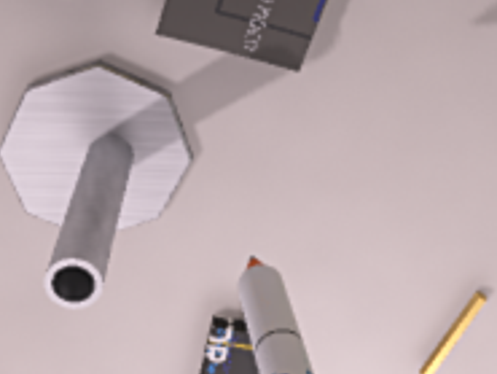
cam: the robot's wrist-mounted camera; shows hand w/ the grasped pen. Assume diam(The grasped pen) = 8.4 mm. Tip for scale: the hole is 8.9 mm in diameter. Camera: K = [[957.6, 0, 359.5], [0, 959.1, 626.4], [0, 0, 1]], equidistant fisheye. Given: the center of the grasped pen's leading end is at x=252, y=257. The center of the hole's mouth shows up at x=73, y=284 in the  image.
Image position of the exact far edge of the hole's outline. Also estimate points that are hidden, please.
x=72, y=302
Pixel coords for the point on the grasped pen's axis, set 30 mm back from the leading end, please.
x=277, y=343
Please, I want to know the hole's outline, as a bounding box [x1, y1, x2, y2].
[51, 265, 95, 302]
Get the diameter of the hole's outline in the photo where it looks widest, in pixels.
44 px
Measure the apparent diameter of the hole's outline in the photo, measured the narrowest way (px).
37 px
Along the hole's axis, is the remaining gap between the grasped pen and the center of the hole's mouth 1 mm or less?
Yes
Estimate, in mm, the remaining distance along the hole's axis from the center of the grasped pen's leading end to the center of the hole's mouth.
0.2 mm
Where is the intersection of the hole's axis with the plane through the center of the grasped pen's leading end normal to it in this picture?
x=73, y=284
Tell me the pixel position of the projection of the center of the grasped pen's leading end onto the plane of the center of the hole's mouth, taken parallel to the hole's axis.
x=252, y=257
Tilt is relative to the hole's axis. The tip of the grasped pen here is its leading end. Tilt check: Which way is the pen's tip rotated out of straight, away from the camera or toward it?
The tip is rotated 2° away from the camera.
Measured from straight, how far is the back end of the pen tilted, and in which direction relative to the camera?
2°, toward the camera
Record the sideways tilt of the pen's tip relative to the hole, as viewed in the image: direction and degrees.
Left, 8°
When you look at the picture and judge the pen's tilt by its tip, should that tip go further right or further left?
The tip should go further right.
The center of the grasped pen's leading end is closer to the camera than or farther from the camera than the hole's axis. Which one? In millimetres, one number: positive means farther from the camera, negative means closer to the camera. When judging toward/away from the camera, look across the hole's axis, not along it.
-10.8
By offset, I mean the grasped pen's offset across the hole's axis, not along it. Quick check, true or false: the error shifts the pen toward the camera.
True
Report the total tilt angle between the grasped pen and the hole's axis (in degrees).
8°
